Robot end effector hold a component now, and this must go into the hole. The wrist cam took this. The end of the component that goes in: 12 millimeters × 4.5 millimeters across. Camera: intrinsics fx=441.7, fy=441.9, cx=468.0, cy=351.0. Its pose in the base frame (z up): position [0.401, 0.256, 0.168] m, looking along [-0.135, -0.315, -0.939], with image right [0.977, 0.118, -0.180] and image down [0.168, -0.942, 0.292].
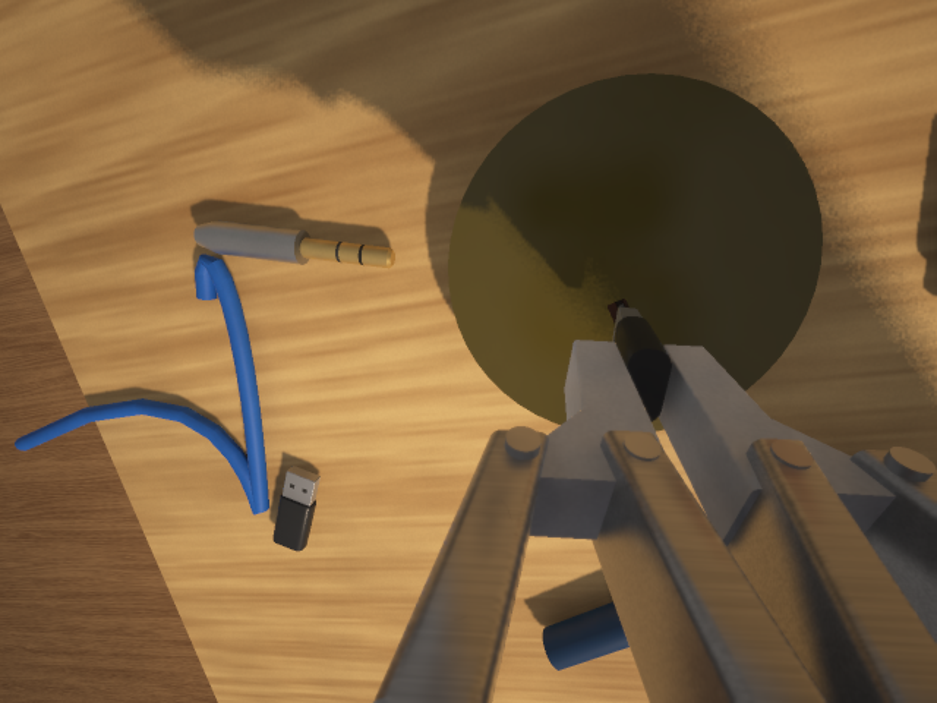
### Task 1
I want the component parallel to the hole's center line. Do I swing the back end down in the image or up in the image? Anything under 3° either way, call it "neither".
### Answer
neither

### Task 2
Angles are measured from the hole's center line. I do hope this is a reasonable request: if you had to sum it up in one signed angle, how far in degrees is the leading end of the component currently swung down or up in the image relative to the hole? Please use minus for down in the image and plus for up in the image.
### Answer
+2°

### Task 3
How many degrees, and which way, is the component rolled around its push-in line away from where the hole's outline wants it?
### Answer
31° clockwise.

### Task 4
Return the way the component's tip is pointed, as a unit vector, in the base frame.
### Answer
[0.03, 0.04, -1.00]

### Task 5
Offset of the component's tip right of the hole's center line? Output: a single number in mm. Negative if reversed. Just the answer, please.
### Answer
-2.7

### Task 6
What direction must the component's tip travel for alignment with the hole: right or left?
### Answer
right

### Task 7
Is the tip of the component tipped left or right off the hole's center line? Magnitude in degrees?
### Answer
right, 2°

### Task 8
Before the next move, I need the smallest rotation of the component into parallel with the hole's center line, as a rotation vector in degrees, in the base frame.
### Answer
[-2, 2, 0]

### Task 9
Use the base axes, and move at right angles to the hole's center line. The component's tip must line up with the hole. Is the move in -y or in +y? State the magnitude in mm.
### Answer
-y, 0.9 mm

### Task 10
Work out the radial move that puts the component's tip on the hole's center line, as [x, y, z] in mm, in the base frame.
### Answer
[2.8, -0.9, 0.0]

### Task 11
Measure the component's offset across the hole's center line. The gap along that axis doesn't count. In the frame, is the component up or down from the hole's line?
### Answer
It's up from the line in the frame.

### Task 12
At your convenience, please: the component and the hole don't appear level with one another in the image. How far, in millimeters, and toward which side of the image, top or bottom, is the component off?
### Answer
Toward the top, 1.2 mm
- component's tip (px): (623, 331)
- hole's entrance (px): (624, 322)
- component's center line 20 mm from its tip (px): (634, 358)
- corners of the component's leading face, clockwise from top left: (618, 306), (637, 308), (628, 355), (609, 353)
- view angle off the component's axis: 17°
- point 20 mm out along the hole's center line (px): (637, 341)
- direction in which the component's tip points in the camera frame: [0.21, -0.32, 0.92]
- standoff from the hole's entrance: 15.3 mm
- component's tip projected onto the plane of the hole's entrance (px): (615, 317)
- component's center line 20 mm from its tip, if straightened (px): (638, 356)
